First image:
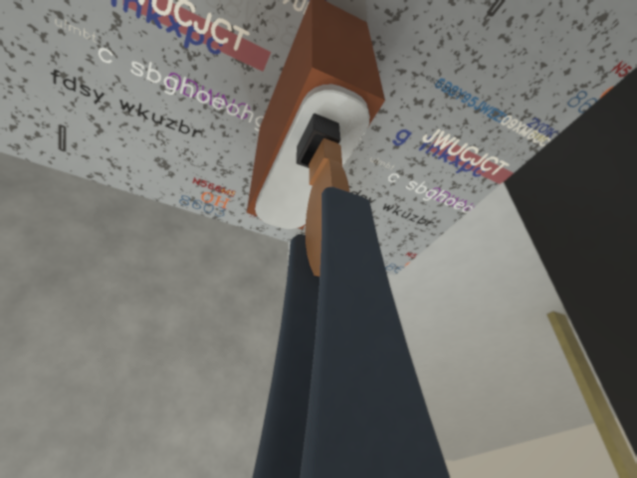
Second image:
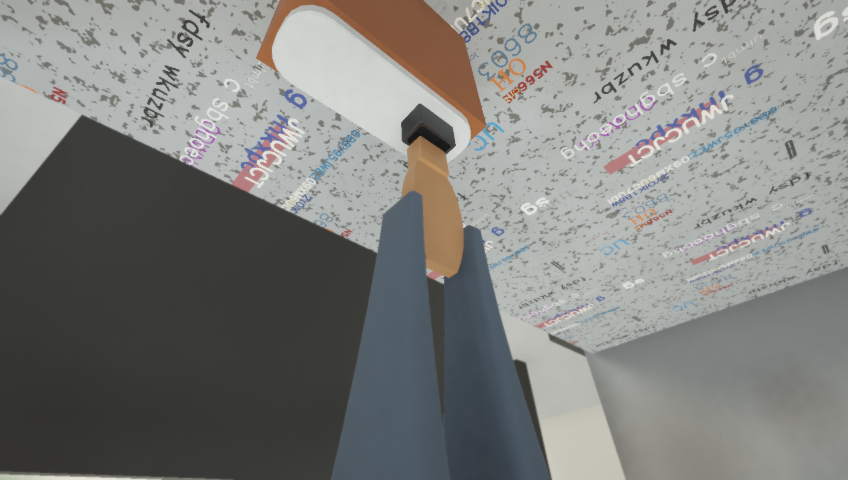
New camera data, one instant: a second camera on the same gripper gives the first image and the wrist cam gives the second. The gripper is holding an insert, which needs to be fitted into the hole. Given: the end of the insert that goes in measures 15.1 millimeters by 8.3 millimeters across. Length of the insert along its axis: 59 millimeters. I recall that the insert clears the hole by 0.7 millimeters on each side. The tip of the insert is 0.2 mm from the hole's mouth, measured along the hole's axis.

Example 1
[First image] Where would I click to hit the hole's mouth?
[317, 152]
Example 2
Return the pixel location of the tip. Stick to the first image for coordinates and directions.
[324, 153]
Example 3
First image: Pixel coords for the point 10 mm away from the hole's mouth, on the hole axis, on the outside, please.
[318, 167]
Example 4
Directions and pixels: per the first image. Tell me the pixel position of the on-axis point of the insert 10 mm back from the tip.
[325, 168]
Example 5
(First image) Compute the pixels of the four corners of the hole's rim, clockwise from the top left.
[315, 133], [336, 141], [319, 170], [299, 162]
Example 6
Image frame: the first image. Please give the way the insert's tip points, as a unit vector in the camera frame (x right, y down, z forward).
[-0.01, -0.76, 0.65]
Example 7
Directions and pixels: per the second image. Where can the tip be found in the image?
[426, 149]
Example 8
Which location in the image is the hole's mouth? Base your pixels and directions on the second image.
[429, 143]
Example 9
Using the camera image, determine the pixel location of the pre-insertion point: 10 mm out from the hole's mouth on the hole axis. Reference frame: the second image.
[430, 159]
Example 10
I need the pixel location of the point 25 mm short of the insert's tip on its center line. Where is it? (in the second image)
[430, 192]
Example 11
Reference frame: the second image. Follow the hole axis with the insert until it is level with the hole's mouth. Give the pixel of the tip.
[426, 149]
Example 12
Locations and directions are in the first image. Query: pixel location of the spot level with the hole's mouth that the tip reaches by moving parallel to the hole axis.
[324, 152]
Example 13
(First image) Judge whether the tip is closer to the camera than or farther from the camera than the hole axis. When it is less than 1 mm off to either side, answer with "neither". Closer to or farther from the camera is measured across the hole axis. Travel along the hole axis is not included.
neither
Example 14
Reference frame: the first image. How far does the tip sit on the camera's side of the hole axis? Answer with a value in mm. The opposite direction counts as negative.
-0.3
